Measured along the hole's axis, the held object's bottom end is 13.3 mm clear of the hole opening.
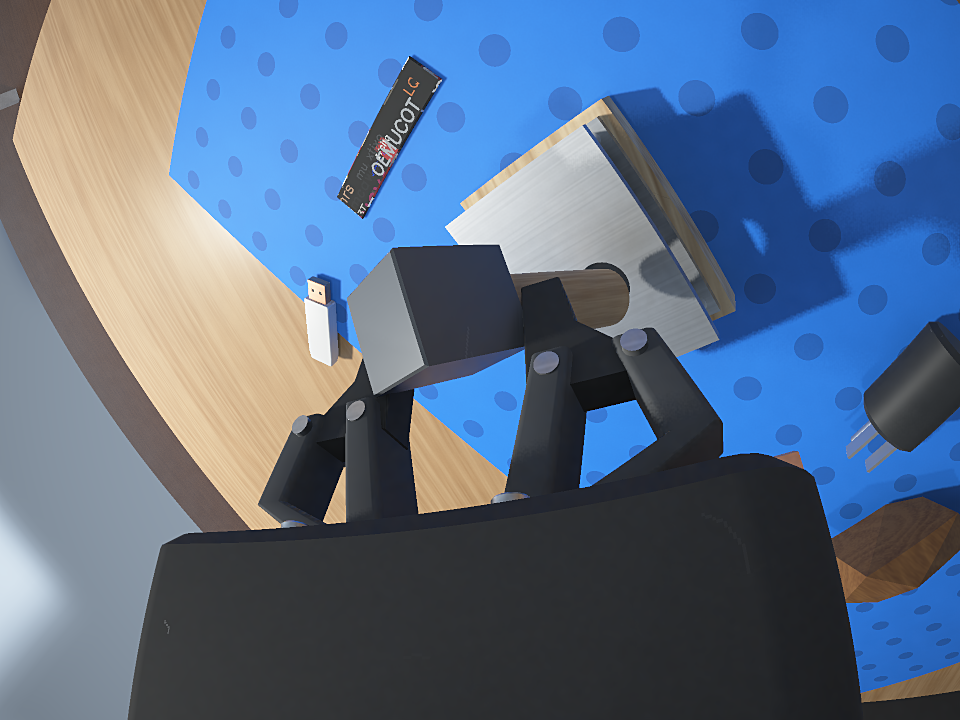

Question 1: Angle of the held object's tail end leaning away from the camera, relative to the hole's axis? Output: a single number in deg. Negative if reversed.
-8
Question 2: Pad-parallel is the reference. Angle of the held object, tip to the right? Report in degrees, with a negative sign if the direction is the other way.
32
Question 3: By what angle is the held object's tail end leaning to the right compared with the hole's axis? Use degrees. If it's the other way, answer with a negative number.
-30
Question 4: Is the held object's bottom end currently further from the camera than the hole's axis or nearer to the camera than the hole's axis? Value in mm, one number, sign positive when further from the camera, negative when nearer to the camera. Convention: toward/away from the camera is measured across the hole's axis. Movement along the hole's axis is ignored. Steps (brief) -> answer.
Tip at (607, 297), hole at (604, 286)
Gap along the axis ≈ 13.3 mm
Pushed straight in, it lands at (616, 277)
Its miss has a component of 13.4 px nearer to the camera
Scale that way ≈ 2.86 px/mm
Offset = 13.4 / 2.86 = 4.7 mm
Final answer: -4.7
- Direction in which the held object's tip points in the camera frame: [0.76, -0.16, 0.63]
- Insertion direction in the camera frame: [0.41, -0.55, 0.73]
